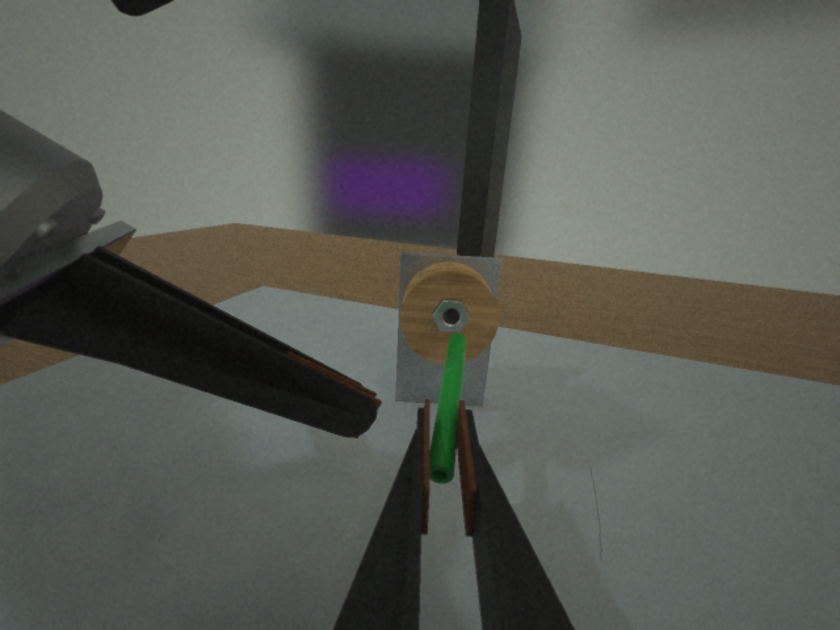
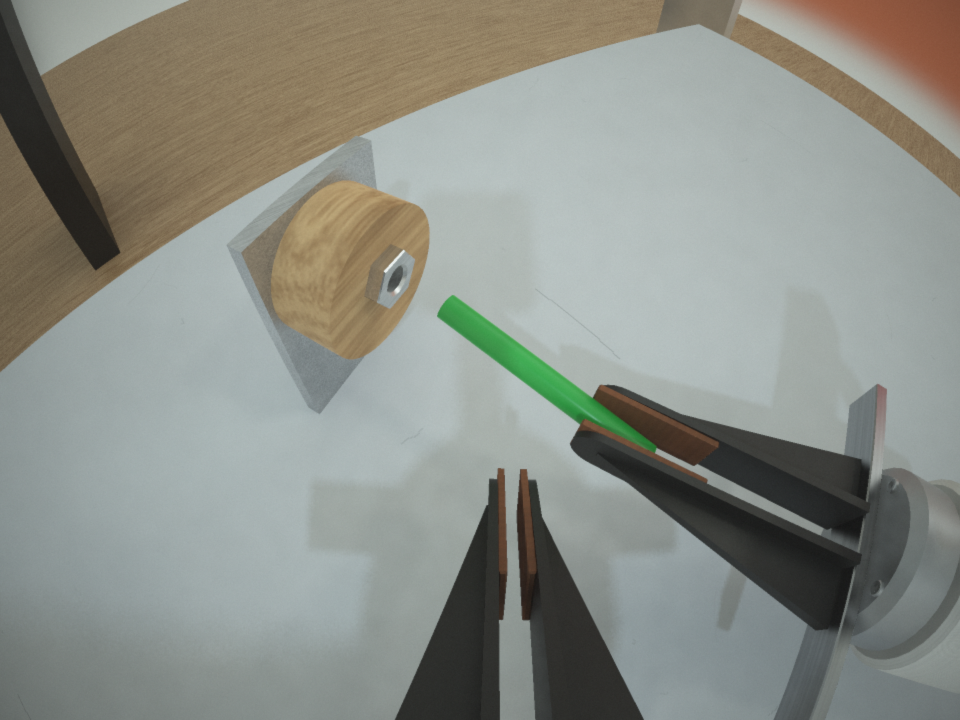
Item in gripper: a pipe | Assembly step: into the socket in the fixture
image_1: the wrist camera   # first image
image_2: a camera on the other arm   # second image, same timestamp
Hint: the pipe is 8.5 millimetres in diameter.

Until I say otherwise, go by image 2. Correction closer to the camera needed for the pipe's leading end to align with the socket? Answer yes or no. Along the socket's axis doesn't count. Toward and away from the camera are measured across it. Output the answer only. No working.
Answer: Yes

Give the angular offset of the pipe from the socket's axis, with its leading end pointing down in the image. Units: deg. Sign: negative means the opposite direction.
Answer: -11

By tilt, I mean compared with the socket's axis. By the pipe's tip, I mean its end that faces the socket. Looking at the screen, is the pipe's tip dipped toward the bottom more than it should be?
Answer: No

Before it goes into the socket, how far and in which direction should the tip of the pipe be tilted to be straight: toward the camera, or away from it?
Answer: 3° away from the camera

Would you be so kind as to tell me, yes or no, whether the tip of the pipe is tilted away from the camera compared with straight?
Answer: No

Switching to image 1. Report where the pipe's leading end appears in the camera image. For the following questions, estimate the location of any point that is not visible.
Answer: (457, 340)

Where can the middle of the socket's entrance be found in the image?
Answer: (451, 317)

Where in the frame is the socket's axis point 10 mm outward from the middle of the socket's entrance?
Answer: (452, 324)

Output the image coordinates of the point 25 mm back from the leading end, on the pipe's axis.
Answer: (453, 372)

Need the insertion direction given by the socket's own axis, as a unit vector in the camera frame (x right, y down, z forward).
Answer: [0.02, -0.35, 0.94]

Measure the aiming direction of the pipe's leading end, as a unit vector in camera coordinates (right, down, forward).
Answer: [0.15, -0.47, 0.87]

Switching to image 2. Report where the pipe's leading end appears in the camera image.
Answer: (446, 306)

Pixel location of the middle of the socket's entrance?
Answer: (397, 280)

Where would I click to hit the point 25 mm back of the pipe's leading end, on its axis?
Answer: (511, 355)

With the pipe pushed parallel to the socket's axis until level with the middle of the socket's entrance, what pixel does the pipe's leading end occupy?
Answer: (403, 286)

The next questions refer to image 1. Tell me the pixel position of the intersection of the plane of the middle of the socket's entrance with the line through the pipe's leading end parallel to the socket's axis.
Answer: (455, 327)

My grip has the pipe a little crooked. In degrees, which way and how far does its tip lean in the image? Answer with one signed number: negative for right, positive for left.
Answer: -9°

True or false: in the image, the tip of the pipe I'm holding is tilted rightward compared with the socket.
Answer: True
